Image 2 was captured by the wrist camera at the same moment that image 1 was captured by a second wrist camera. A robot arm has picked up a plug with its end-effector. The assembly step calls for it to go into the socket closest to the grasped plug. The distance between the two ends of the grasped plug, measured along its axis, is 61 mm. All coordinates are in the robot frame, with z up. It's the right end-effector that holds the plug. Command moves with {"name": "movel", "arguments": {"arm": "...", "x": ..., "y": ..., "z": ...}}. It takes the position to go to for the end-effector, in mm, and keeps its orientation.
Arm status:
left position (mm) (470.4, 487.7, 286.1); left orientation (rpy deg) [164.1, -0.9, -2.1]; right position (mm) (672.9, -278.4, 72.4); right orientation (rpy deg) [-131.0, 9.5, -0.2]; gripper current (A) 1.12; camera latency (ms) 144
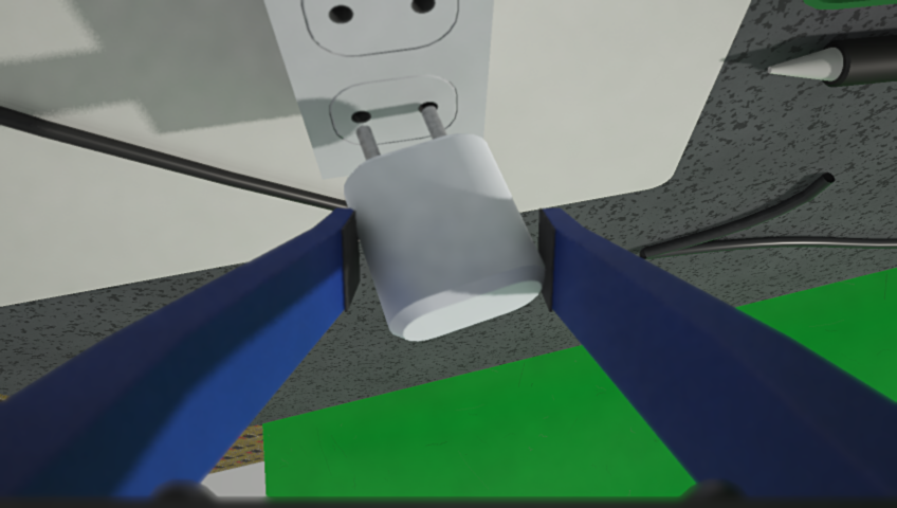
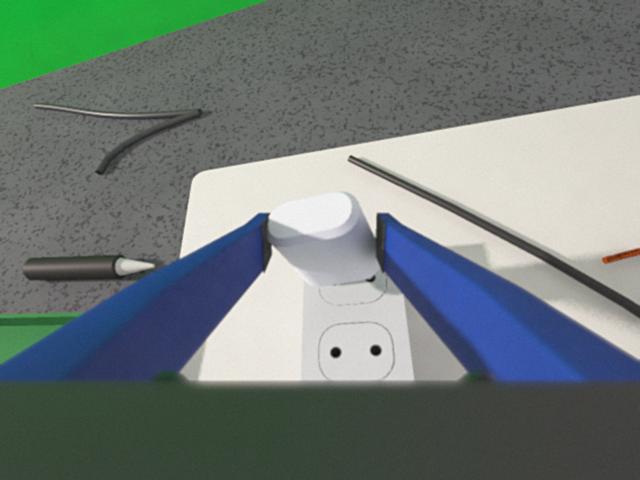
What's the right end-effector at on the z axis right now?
72.4
